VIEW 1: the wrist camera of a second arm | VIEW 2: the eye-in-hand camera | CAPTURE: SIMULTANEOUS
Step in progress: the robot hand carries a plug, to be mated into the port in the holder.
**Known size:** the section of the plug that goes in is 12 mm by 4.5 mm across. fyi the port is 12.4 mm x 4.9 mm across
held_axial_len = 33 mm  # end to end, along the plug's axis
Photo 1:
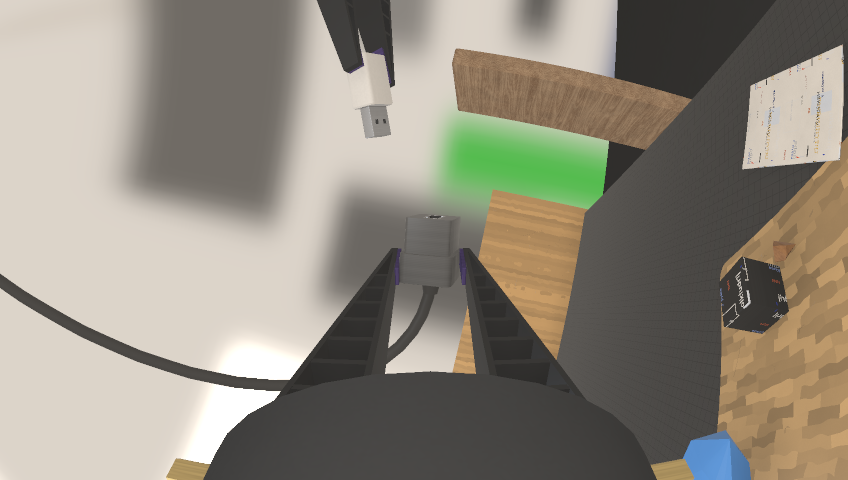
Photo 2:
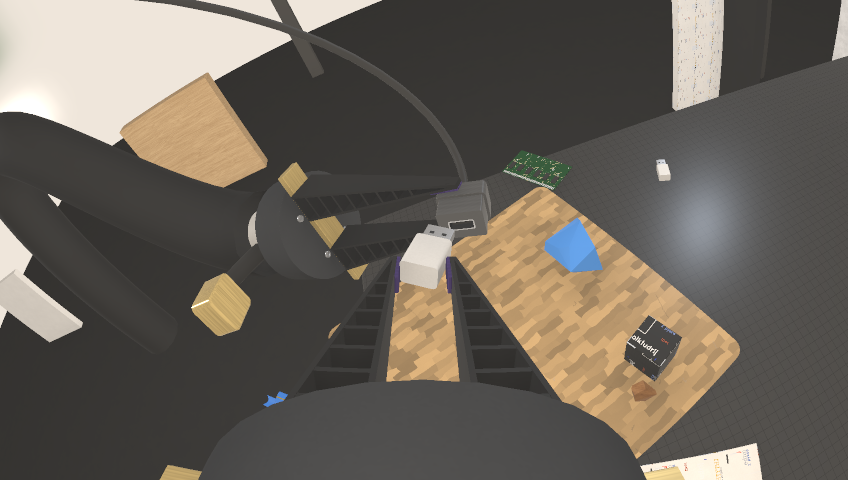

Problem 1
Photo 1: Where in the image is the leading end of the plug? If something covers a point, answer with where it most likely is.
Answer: (378, 136)
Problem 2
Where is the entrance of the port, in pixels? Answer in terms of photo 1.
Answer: (434, 216)
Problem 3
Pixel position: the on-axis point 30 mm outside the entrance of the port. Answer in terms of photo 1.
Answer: (439, 139)
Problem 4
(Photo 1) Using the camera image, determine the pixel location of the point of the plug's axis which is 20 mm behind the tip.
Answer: (369, 87)
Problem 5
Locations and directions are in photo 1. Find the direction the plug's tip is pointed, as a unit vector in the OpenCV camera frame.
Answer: [0.17, 0.97, 0.19]
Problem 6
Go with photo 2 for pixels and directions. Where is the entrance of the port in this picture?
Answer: (461, 225)
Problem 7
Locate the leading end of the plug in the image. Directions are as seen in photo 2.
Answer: (441, 230)
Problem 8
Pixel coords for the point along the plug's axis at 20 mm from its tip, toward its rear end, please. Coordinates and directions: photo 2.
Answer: (427, 256)
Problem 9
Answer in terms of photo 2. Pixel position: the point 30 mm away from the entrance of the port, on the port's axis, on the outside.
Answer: (456, 267)
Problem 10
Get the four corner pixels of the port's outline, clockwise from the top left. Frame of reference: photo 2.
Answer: (449, 222), (472, 220), (474, 227), (451, 229)
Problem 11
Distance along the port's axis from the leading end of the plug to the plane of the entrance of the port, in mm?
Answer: 30.2 mm
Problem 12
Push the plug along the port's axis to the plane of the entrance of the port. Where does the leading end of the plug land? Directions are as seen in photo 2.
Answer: (448, 189)
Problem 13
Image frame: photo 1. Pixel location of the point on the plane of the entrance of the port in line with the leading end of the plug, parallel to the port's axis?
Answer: (374, 213)
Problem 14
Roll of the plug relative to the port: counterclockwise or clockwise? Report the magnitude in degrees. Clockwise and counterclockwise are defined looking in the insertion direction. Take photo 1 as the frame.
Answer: 16 degrees clockwise
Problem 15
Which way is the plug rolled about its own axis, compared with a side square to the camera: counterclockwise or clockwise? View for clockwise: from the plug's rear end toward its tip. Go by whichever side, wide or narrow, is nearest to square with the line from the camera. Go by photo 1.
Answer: clockwise
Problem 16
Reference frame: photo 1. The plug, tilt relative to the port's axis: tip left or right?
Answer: right
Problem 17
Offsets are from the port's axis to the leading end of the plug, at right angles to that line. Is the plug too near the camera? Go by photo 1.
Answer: No
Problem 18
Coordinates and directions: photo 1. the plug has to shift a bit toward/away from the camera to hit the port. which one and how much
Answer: toward, 4.7 mm
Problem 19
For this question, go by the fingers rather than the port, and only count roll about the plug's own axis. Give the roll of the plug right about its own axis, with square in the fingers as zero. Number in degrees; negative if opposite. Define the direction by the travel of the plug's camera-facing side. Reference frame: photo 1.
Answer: -3
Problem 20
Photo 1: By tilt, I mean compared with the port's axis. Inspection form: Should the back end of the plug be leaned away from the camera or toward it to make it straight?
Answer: The back end should be leaned 4° away from the camera.
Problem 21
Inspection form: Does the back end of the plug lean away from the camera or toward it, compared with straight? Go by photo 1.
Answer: The back end leans 4° toward the camera.
